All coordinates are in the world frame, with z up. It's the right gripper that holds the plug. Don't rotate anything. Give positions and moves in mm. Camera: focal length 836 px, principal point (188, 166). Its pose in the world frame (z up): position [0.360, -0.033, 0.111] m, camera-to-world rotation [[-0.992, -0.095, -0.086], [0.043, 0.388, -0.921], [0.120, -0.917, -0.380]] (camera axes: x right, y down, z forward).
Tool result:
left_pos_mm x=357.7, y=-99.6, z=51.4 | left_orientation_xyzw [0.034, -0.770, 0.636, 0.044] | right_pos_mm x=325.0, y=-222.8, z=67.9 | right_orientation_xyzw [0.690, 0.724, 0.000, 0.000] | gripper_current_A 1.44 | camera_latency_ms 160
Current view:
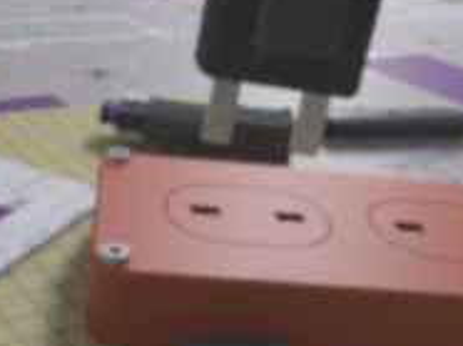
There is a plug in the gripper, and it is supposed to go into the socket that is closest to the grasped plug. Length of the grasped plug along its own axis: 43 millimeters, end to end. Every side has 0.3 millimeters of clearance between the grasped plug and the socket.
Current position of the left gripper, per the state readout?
x=357.7, y=-99.6, z=51.4
